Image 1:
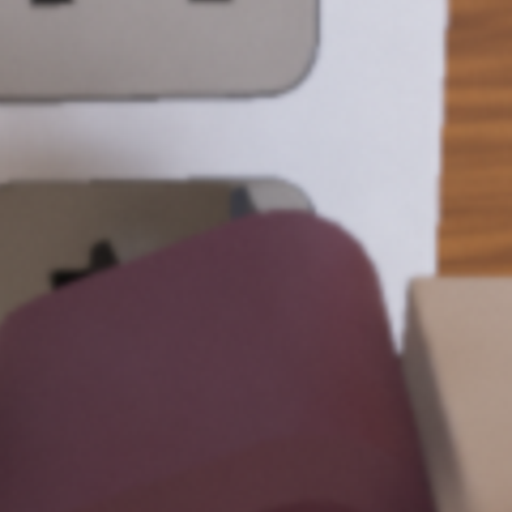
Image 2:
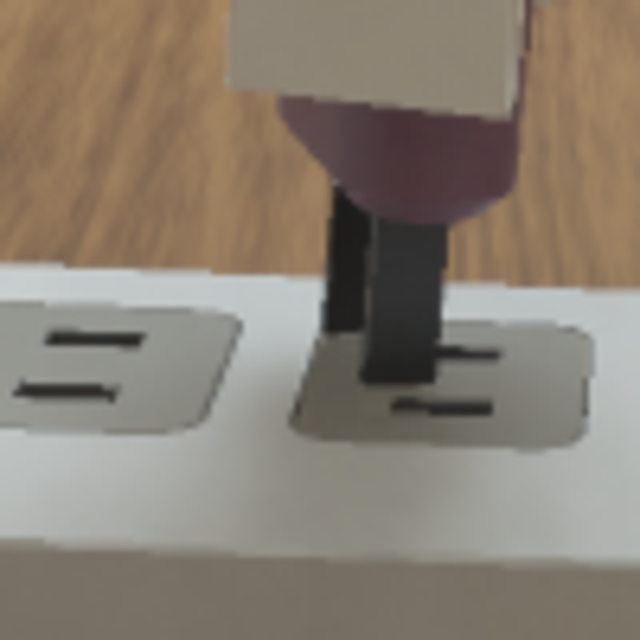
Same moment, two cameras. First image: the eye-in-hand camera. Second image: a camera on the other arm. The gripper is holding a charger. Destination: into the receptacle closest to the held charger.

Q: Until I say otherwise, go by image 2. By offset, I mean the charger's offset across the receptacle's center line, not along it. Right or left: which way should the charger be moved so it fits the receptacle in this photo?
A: right

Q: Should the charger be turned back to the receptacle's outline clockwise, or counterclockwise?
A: clockwise

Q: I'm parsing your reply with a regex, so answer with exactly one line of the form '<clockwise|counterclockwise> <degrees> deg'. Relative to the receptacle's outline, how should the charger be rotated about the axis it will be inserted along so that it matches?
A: clockwise 21 deg

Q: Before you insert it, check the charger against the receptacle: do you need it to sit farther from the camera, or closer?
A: Closer

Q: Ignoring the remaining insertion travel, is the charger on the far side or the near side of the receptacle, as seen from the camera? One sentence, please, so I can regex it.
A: It is on the far side.

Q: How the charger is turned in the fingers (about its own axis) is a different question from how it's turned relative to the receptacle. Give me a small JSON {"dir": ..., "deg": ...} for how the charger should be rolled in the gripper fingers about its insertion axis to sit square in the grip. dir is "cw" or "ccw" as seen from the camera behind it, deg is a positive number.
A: {"dir": "cw", "deg": 24}

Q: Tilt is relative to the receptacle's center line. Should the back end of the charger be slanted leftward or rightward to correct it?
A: It should be slanted leftward.

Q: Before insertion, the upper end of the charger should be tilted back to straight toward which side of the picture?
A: Left
